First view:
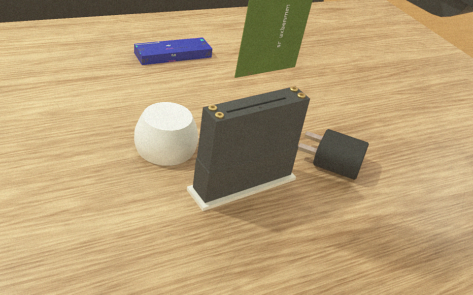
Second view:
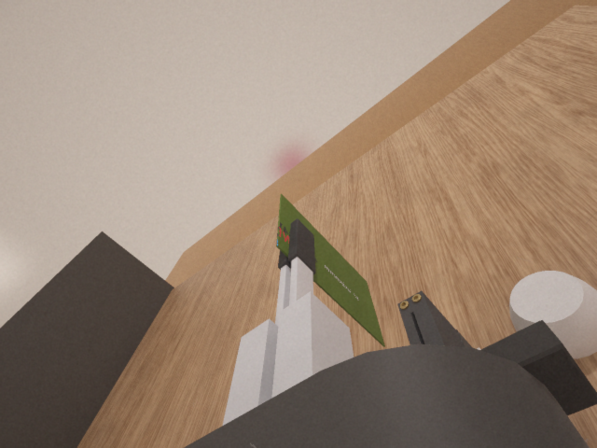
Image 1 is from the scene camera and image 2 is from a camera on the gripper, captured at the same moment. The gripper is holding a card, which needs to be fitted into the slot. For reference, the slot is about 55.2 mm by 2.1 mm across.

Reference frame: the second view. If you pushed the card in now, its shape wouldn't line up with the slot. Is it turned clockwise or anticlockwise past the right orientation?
It's turned anticlockwise past it.
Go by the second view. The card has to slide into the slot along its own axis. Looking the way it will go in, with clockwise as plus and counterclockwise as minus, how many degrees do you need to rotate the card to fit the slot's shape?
+2°
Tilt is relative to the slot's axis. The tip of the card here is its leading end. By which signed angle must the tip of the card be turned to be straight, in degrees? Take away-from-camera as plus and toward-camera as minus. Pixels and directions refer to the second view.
-2°
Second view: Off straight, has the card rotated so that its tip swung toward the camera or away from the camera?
Away from the camera
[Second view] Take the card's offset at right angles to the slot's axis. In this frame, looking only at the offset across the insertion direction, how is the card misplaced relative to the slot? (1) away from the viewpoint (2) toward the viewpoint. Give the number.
1
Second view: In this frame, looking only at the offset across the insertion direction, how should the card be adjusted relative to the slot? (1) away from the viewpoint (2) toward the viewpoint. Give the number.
2
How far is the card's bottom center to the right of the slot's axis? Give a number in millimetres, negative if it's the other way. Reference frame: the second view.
-6.9
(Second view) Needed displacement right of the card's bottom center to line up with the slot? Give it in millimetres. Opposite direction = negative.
6.9
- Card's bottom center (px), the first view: [265, 72]
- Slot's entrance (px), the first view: [257, 104]
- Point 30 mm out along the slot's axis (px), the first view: [263, 70]
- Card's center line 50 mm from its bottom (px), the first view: [281, 5]
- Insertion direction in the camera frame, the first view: [-0.14, 0.78, 0.61]
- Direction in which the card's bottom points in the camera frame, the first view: [-0.17, 0.80, 0.58]
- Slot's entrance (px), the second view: [422, 344]
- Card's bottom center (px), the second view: [374, 310]
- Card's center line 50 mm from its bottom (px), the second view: [323, 259]
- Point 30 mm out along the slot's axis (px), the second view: [395, 315]
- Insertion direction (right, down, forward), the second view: [0.65, 0.67, 0.35]
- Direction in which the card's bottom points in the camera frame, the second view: [0.65, 0.65, 0.39]
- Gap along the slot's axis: 35.4 mm
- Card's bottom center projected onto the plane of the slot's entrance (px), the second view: [406, 343]
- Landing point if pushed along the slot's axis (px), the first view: [257, 113]
